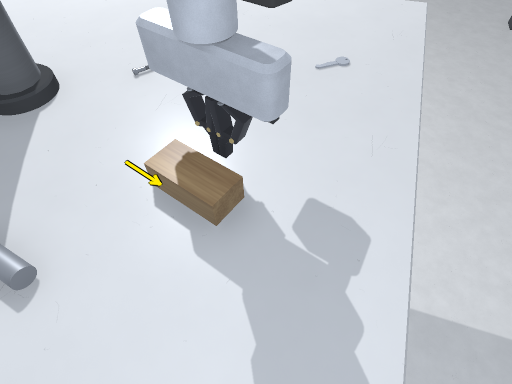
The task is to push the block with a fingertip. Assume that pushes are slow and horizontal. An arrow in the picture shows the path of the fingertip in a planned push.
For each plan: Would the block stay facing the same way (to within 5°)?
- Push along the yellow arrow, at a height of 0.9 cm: No
